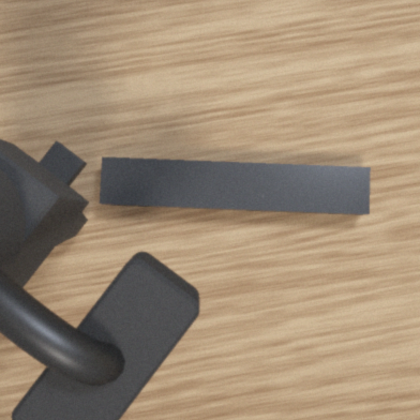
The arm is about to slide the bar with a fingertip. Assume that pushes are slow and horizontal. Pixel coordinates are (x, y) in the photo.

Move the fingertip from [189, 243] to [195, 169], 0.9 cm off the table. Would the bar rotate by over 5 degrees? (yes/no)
yes

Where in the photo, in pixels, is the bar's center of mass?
[235, 186]

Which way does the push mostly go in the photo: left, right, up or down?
up
